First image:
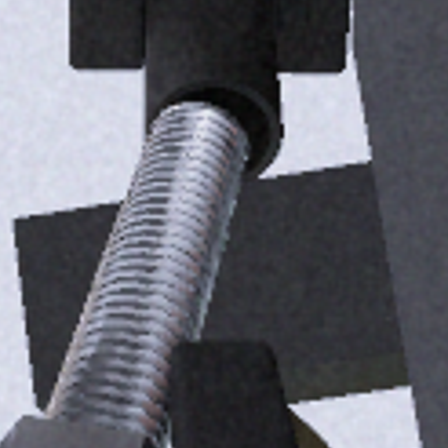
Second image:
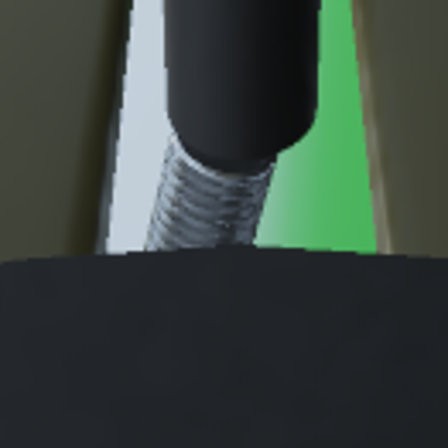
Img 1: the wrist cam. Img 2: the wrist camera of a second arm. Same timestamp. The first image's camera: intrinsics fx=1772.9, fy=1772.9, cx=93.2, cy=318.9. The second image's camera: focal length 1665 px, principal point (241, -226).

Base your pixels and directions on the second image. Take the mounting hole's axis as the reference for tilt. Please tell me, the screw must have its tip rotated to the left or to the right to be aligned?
To the left.
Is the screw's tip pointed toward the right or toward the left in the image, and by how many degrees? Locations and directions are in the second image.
Toward the right, 11°
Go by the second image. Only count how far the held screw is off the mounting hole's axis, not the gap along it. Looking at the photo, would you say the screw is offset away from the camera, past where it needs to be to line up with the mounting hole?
No
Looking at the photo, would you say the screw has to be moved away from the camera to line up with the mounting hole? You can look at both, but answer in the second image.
Yes
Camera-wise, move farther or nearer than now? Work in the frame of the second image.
Farther
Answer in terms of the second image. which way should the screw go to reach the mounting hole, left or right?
right
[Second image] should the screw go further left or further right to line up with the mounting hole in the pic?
further right
